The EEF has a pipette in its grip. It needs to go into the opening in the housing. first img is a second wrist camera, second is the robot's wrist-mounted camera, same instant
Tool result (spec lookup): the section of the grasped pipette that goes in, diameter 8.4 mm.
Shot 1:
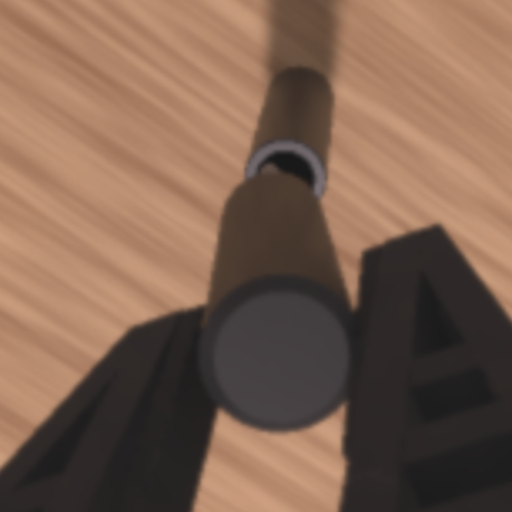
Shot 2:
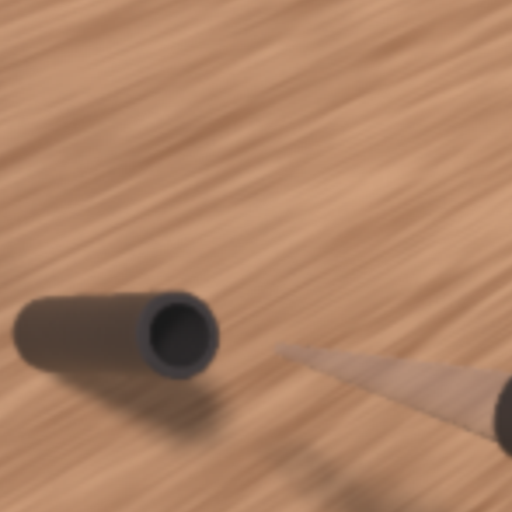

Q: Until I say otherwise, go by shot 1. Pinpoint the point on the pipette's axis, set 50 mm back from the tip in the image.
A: (273, 228)

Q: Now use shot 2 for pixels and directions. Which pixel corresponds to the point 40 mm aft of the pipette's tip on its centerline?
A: (487, 403)

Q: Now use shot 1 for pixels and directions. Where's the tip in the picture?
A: (269, 170)

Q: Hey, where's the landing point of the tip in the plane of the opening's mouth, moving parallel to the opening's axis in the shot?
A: (277, 137)

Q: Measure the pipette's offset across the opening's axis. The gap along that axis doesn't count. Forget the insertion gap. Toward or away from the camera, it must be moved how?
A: Away from the camera

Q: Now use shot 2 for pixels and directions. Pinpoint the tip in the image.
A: (279, 349)

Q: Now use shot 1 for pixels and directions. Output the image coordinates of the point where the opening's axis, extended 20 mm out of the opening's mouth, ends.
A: (277, 223)

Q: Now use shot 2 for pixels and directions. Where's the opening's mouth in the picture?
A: (179, 335)

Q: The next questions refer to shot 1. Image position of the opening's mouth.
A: (285, 179)

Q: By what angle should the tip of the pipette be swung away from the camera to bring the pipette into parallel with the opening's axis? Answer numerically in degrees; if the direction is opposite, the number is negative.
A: -11

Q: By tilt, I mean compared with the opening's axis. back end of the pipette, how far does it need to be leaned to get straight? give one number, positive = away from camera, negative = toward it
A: +11°

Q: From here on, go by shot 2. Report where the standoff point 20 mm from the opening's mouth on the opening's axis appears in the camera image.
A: (248, 335)

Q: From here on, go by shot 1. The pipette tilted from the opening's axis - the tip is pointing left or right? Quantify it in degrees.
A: left, 2°

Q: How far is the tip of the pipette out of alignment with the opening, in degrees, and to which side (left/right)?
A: 2 degrees, left

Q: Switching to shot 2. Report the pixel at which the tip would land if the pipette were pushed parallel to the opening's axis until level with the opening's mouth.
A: (222, 348)

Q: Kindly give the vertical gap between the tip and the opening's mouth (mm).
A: 17 mm

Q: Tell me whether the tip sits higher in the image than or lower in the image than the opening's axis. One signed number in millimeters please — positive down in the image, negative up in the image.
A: 2

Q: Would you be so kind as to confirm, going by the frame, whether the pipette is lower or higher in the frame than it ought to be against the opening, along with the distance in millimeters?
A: Lower, 2 mm

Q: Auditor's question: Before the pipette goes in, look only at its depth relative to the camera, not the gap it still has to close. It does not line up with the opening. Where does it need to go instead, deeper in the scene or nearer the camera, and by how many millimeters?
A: Nearer the camera, 6 mm

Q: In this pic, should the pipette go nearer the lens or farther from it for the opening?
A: Nearer
